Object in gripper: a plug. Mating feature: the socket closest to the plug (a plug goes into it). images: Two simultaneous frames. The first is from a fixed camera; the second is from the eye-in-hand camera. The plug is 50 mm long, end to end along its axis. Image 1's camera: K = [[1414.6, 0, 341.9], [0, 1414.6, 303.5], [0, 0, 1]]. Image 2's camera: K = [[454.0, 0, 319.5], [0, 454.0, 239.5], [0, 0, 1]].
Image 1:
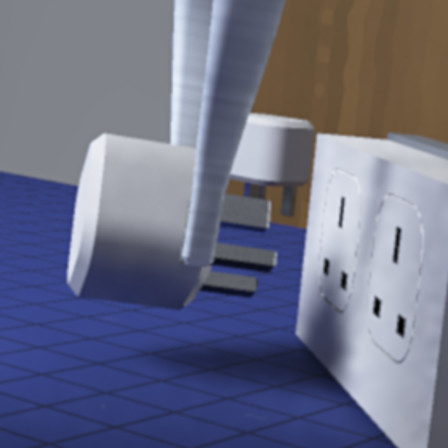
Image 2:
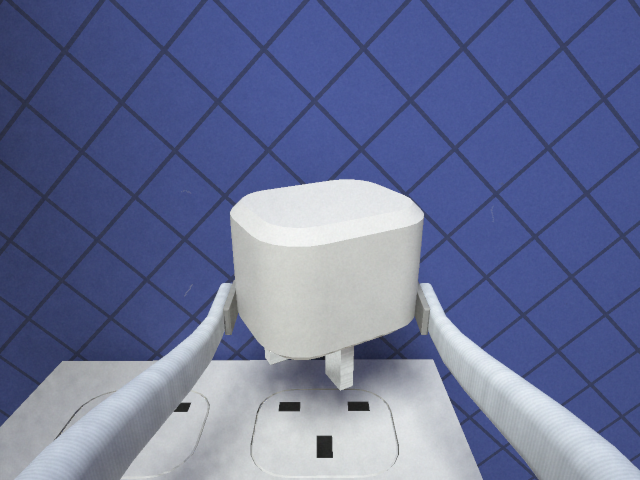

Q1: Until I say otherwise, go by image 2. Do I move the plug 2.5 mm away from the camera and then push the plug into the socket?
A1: No. That move goes the wrong way. Swing the plug's tail end 3.9° away from the camera, pivoting on its tip. Roll it 28.7° clockwise, as seen from its tail end. Move the plug 2.5 mm toward the camera. Then push it straight in.
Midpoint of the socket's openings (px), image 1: (338, 239)
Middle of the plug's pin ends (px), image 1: (266, 242)
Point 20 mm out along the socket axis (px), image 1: (267, 233)
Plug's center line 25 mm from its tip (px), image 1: (175, 229)
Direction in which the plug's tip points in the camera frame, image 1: [0.96, 0.13, 0.25]
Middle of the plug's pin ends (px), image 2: (325, 365)
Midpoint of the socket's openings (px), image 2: (324, 427)
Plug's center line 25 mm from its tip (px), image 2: (326, 290)
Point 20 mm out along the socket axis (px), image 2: (324, 370)
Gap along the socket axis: 19.8 mm
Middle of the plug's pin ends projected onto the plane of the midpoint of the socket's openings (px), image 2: (325, 421)
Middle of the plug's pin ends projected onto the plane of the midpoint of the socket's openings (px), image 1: (337, 248)
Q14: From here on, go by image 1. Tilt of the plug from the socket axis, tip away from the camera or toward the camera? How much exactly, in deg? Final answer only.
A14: 0.2° away
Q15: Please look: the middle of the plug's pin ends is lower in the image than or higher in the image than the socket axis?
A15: Lower
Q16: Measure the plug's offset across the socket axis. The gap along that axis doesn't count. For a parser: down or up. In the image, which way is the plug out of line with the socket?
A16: down
